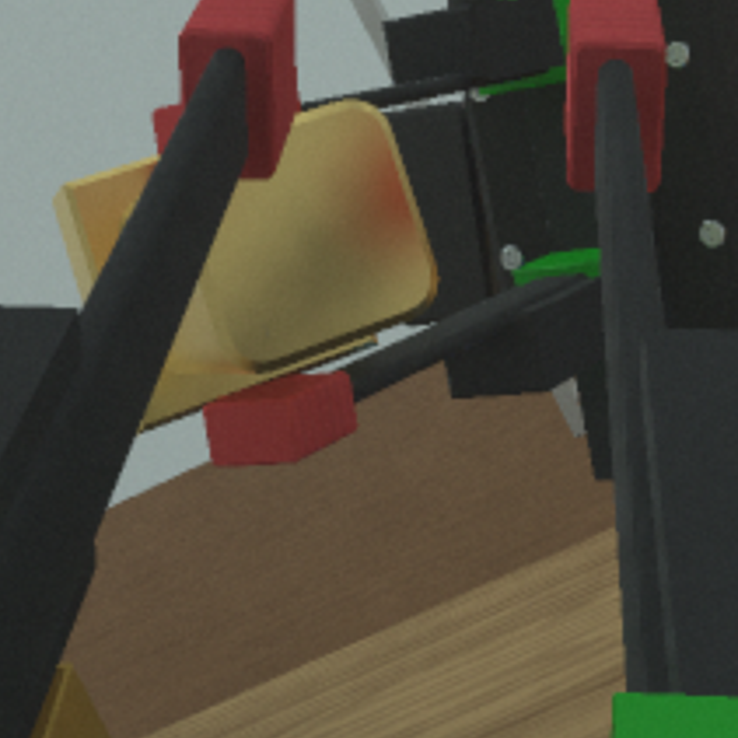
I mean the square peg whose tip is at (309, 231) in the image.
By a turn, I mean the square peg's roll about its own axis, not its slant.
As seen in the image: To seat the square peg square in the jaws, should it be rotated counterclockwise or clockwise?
clockwise
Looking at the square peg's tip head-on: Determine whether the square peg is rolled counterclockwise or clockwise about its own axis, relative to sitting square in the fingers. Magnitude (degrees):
counterclockwise, 6°
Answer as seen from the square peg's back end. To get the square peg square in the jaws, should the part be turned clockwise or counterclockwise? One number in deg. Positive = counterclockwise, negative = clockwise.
6
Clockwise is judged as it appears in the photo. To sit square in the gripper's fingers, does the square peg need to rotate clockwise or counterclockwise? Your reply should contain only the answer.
clockwise
